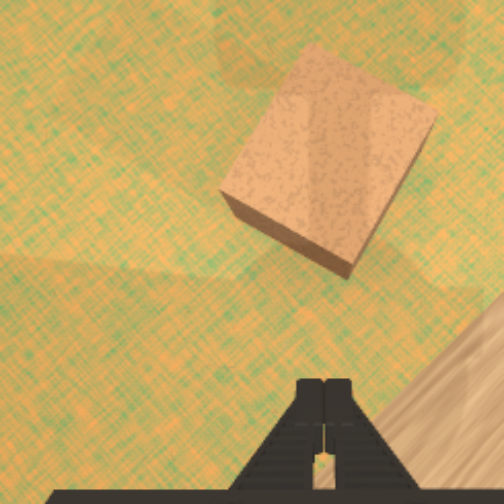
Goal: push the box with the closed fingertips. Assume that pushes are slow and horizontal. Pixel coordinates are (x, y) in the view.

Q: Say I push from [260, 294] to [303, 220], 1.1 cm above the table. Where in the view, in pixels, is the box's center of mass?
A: [329, 168]

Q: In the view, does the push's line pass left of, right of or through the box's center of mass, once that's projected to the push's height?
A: Through it

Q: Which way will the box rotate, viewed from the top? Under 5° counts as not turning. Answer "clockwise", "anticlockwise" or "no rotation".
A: no rotation
